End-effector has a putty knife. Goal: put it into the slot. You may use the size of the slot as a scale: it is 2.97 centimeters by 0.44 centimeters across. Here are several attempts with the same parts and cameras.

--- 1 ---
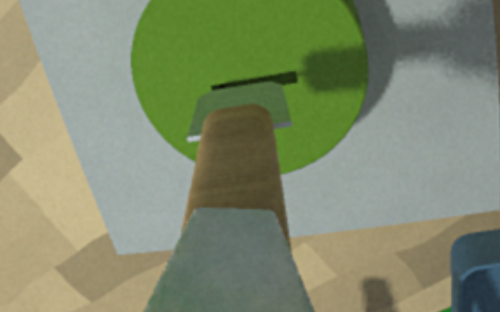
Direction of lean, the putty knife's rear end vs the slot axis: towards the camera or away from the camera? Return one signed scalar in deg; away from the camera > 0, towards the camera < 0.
-10

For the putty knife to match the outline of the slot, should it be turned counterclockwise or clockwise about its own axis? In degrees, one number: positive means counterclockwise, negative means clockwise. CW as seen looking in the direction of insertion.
4
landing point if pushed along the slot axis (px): (243, 78)
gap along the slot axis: 8 mm

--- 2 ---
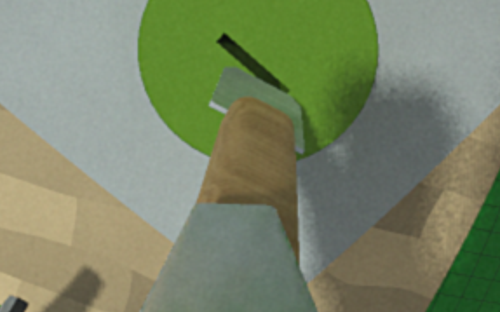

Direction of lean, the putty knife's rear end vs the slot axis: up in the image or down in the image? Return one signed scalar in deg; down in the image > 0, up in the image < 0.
1

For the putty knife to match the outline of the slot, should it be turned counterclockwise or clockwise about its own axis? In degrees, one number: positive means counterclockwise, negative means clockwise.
-14
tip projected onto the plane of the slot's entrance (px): (262, 76)

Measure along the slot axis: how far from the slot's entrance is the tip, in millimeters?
Hard to tell when looking along the axis: about 0 to 14 mm. A side view would settle it.

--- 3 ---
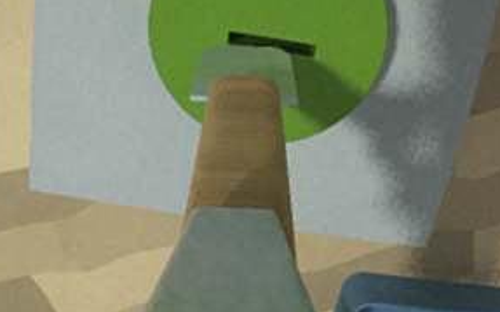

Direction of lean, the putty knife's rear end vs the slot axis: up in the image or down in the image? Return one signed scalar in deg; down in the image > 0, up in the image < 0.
4

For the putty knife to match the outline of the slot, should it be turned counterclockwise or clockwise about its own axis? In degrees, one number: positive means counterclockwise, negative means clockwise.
-7
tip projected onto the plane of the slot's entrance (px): (246, 40)

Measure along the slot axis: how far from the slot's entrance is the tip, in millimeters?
Hard to tell when looking along the axis: about 0 to 17 mm. A side view would settle it.

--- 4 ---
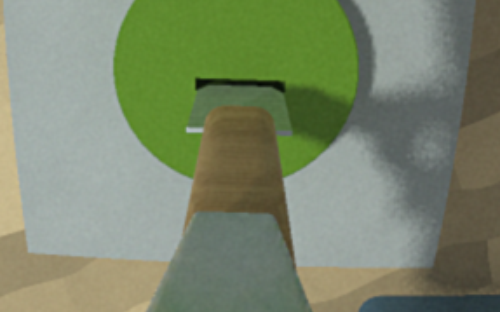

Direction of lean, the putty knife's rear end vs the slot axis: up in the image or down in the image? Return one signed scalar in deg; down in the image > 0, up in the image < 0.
0

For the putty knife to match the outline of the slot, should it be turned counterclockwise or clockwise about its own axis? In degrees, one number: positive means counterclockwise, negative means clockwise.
0
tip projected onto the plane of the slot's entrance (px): (240, 85)

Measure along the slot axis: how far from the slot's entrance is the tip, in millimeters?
Hard to tell when looking along the axis: about 0 to 9 mm. A side view would settle it.

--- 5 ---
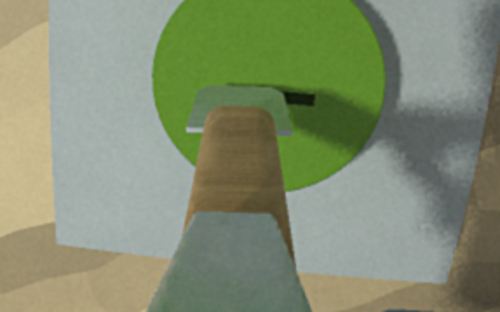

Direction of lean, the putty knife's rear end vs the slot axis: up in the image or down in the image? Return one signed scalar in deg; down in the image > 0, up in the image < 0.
1

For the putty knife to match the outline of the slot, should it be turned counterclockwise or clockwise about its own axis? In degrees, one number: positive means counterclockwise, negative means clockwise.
-2
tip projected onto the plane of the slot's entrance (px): (242, 79)

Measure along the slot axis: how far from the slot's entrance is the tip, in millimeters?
Hard to tell when looking along the axis: about 0 to 18 mm. A side view would settle it.

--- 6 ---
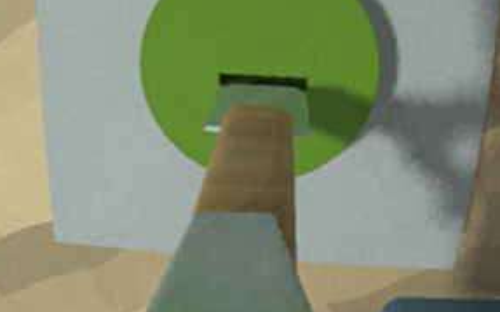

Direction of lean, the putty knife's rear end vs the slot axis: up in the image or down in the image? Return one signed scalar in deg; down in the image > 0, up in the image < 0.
0

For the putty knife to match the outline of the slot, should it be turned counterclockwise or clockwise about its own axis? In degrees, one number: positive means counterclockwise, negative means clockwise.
0
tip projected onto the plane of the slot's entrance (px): (264, 81)

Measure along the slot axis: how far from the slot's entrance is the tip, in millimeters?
Hard to tell when looking along the axis: about 0 to 13 mm. A side view would settle it.

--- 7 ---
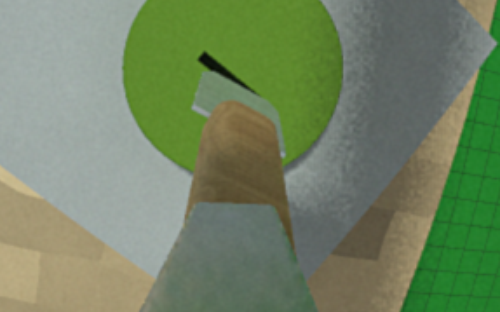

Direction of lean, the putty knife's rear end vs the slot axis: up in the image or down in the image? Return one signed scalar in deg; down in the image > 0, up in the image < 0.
9

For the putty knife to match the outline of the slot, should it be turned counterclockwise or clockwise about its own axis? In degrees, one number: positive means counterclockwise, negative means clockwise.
-11
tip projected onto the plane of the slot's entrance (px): (231, 81)

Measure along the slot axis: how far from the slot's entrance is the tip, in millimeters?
Hard to tell when looking along the axis: about 7 to 29 mm. A side view would settle it.

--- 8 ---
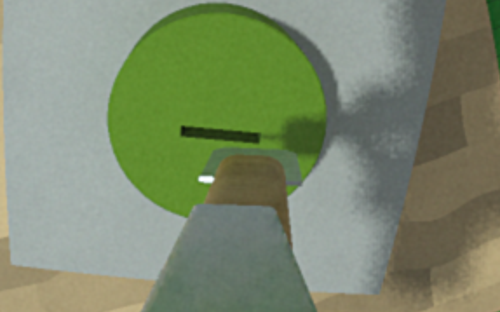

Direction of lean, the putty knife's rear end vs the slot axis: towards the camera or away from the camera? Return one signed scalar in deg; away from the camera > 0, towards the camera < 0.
-11

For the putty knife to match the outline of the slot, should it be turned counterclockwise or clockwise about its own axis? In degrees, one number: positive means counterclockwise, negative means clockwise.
-5
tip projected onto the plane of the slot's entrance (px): (250, 128)
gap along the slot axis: 22 mm
